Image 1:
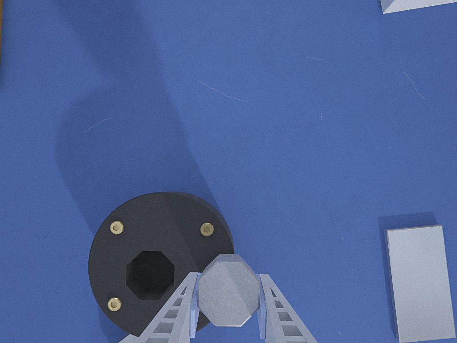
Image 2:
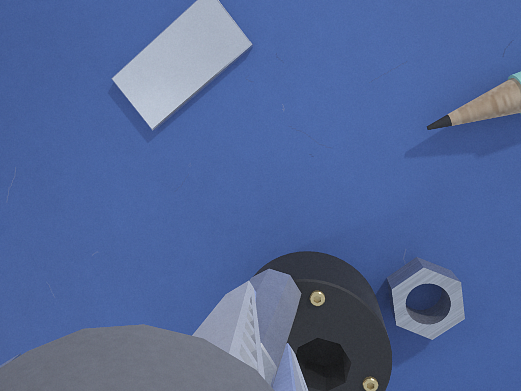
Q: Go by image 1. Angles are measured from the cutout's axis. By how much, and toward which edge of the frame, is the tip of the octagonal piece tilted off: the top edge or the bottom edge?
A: 7° toward the bottom edge

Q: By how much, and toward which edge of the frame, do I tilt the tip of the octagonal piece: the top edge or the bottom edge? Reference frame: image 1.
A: 7° toward the top edge

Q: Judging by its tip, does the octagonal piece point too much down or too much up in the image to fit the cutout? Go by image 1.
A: down

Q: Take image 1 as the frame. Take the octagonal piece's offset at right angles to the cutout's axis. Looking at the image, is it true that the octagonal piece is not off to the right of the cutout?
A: No

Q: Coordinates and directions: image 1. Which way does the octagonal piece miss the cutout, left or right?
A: right
